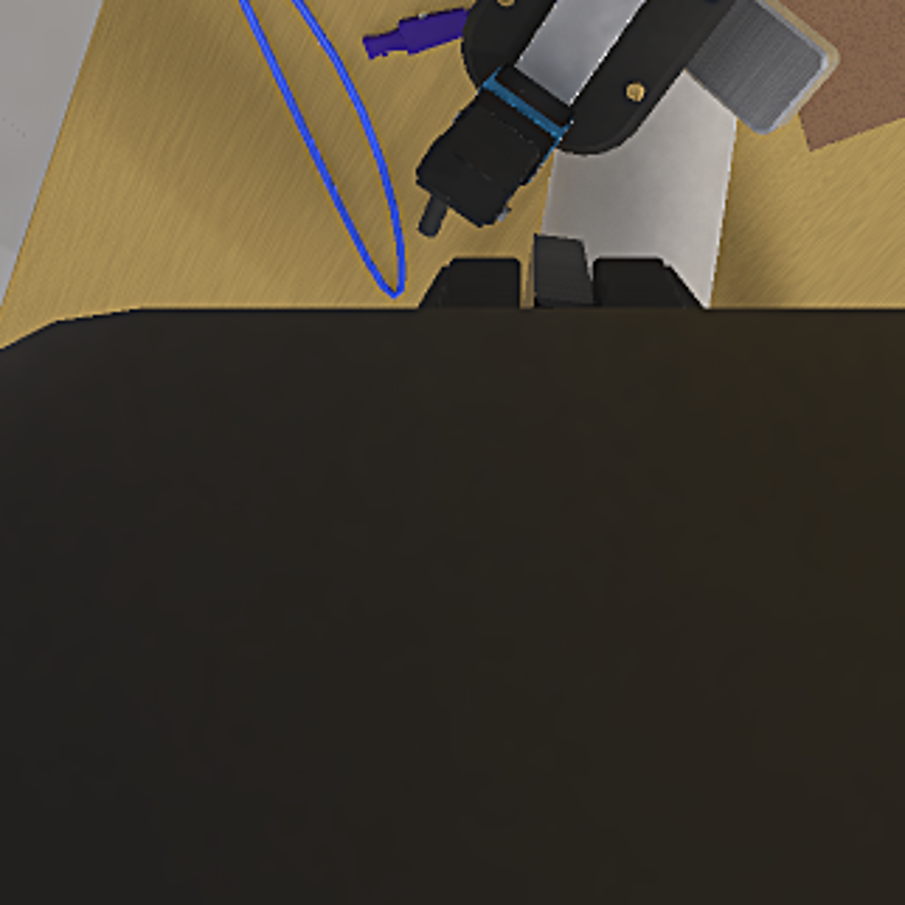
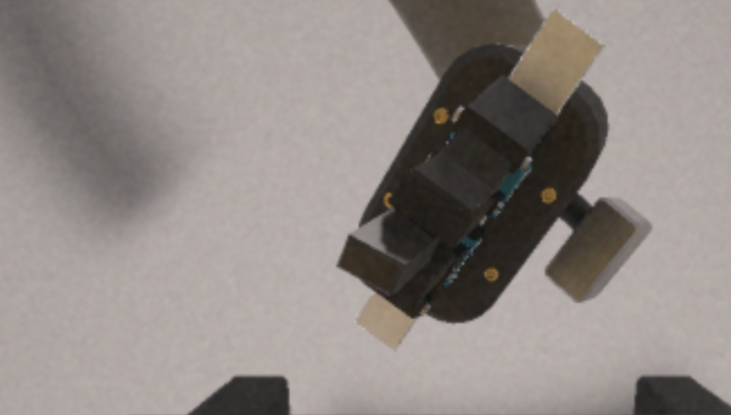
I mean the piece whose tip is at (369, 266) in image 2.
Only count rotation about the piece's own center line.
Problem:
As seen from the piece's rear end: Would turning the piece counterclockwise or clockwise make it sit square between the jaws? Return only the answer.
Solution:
Counterclockwise

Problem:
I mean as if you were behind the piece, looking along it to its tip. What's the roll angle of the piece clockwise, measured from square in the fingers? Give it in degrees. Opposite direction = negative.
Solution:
8

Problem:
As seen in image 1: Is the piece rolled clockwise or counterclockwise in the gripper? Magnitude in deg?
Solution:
Clockwise, 8°

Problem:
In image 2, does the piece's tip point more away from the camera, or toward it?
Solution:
Toward

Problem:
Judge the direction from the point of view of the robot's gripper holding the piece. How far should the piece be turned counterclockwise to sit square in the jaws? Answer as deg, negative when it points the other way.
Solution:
8
